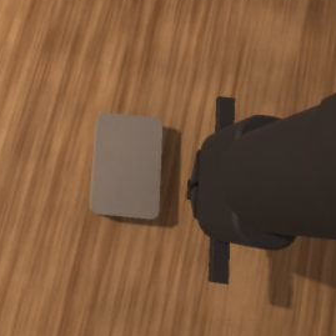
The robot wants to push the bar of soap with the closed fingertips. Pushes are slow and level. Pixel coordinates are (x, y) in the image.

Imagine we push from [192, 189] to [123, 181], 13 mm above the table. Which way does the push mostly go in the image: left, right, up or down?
left

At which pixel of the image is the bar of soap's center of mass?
[125, 166]

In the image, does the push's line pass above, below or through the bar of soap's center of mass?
Below it

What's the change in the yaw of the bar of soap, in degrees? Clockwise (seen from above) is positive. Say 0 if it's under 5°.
17
